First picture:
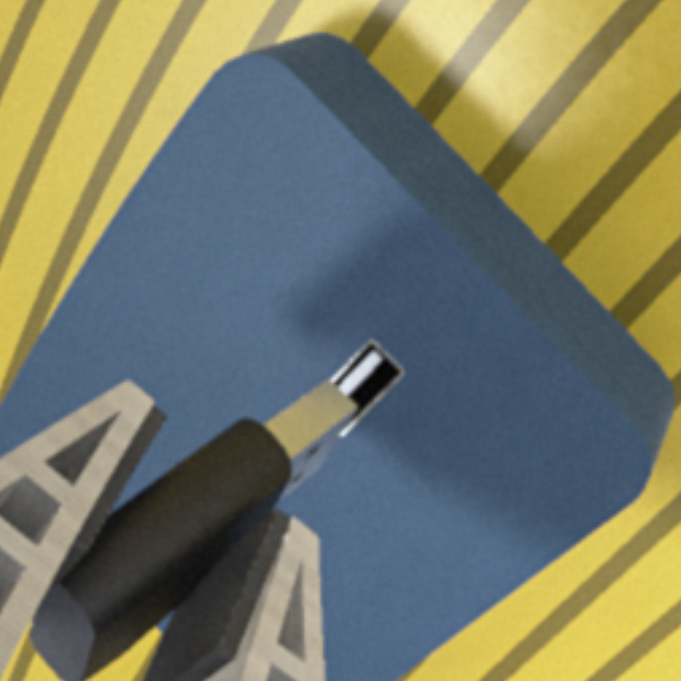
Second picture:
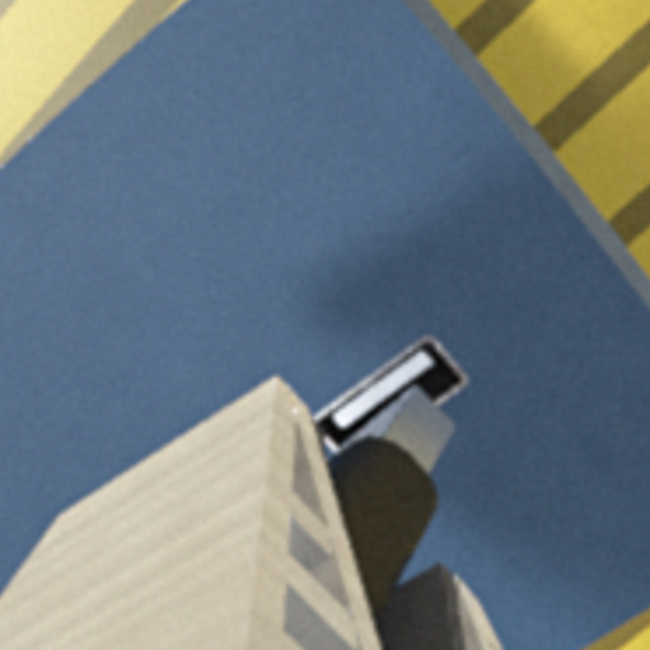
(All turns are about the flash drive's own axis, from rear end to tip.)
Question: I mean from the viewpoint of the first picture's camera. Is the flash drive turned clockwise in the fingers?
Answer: No

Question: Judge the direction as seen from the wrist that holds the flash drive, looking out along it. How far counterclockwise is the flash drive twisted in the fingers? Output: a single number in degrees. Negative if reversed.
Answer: +16
